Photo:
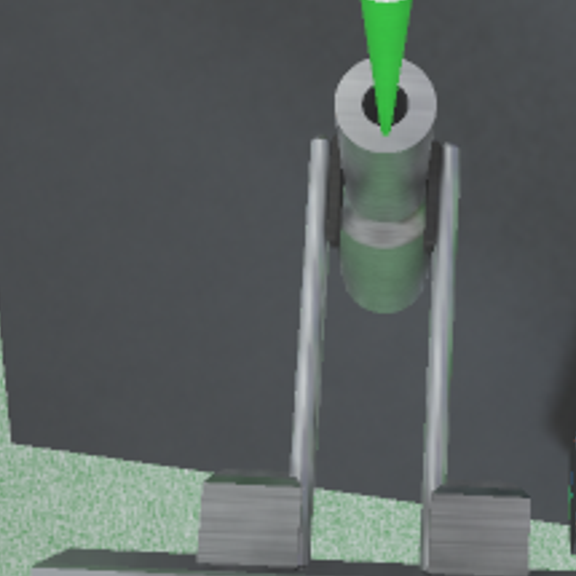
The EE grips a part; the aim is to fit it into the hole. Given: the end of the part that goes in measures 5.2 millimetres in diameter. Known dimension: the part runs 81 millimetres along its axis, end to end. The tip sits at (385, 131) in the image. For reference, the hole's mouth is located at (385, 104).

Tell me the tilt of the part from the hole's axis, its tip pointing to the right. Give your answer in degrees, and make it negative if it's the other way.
0.0
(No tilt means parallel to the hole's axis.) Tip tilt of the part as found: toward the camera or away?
As found, the tip is tilted 5.5° toward the camera.
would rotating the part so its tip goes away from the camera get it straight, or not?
yes
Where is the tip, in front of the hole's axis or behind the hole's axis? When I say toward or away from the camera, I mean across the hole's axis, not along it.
in front
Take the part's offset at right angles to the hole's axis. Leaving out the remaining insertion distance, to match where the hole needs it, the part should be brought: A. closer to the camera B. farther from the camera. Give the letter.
B
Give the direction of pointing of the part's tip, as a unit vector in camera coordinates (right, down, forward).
[-0.03, 0.32, 0.95]
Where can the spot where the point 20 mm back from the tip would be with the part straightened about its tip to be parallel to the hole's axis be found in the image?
(386, 72)
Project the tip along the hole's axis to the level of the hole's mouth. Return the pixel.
(385, 144)
